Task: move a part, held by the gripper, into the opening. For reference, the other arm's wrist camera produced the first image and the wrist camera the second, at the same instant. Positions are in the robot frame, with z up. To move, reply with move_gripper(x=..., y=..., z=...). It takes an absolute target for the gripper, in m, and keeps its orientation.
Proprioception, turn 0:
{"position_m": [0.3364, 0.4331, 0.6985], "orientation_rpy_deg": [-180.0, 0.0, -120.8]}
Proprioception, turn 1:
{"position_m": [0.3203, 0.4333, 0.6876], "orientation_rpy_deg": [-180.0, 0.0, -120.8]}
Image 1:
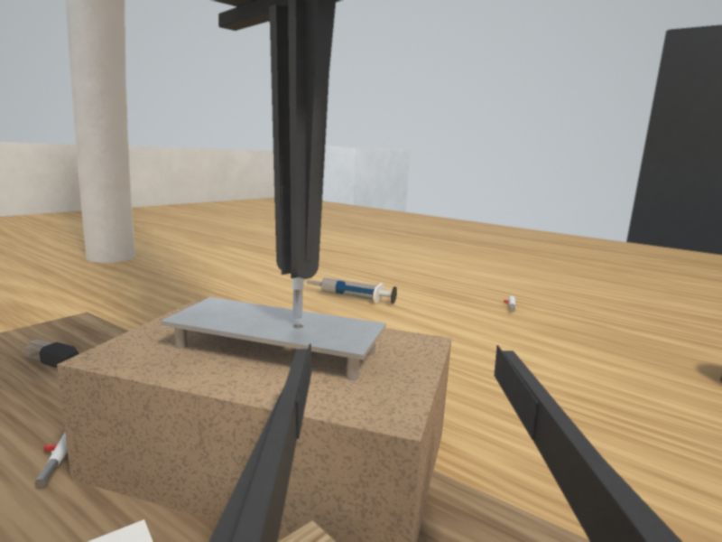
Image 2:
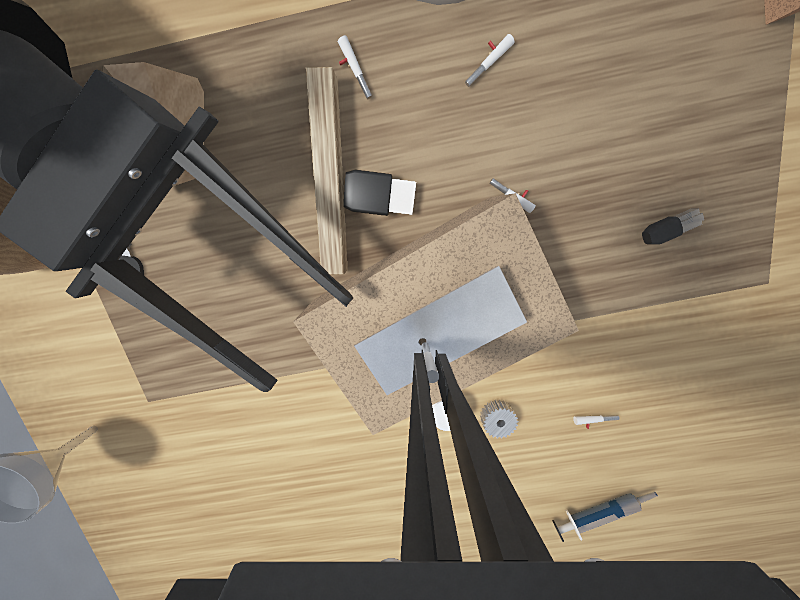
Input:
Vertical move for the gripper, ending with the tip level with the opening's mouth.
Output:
move_gripper(x=0.3203, y=0.4333, z=0.6841)
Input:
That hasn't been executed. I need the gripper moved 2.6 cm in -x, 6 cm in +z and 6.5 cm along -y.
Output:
move_gripper(x=0.2943, y=0.3683, z=0.7476)
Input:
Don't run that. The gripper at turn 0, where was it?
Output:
[0.3364, 0.4331, 0.6985]
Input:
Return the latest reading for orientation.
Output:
[-180.0, 0.0, -120.8]
